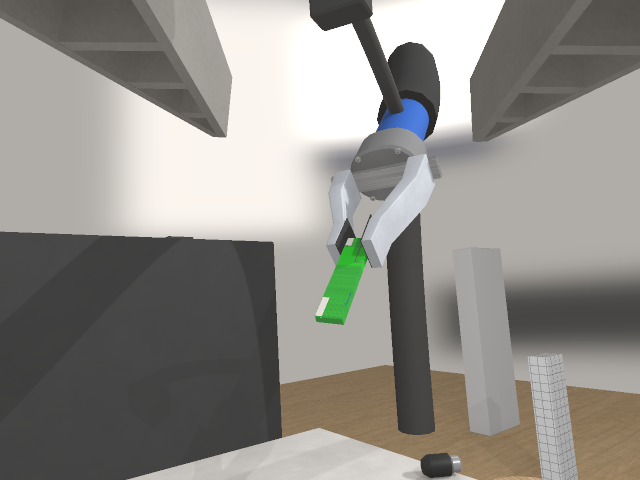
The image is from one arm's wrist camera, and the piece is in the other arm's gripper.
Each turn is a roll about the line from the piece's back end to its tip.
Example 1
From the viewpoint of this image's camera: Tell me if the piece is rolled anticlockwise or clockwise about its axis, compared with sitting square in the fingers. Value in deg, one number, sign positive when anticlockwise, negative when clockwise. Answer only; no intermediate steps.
-11

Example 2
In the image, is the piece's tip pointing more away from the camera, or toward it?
Toward

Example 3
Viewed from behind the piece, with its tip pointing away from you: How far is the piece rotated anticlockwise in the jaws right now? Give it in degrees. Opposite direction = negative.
+11
